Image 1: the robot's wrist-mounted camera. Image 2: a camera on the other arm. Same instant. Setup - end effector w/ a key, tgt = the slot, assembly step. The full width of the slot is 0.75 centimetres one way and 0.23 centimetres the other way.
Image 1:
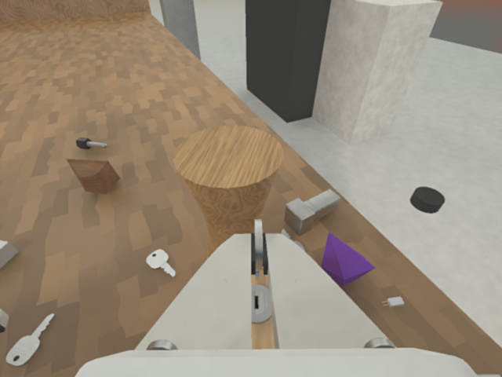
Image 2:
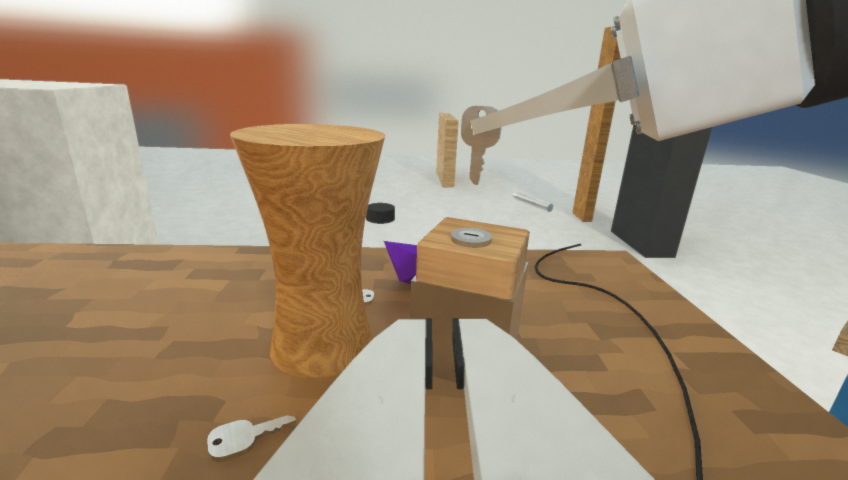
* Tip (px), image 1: [257, 278]
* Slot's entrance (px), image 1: [256, 302]
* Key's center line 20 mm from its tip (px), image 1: [257, 254]
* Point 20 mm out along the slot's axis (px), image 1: [256, 284]
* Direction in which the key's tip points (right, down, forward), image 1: [0.00, 0.74, 0.67]
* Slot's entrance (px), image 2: [471, 234]
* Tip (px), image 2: [476, 184]
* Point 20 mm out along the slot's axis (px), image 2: [474, 197]
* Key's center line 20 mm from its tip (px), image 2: [479, 142]
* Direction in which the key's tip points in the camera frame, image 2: [-0.05, 0.93, 0.37]
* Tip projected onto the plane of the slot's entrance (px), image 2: [471, 234]
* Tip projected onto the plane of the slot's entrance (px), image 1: [256, 302]
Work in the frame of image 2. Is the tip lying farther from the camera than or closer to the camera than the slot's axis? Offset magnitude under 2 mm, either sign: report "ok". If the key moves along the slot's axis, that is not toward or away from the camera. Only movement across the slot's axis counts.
ok
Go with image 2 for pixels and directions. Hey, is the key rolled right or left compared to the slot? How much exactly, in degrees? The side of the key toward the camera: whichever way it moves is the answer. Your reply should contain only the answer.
0°
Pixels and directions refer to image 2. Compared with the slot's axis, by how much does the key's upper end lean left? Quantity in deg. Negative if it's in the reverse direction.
0
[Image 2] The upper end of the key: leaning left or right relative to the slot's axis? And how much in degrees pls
0°
